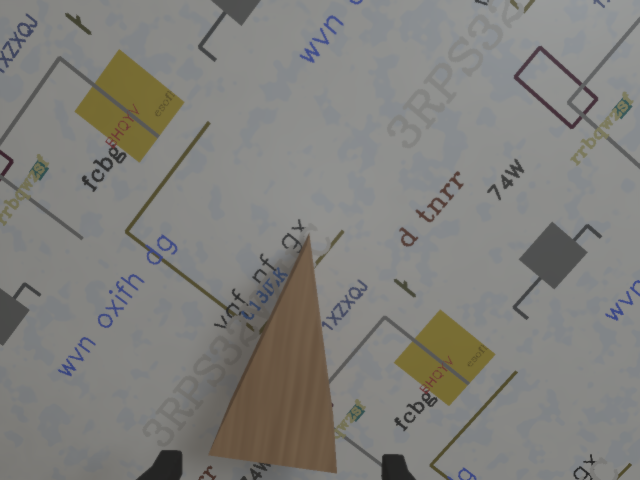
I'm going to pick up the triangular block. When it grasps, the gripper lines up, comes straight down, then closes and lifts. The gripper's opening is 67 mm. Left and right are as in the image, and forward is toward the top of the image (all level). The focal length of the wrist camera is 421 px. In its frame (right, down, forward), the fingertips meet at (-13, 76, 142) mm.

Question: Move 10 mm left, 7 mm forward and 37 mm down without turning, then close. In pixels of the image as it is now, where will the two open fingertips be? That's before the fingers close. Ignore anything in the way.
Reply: (186, 389) and (345, 392)

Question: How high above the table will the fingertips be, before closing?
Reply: 16 mm

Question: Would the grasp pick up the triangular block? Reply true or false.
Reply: true
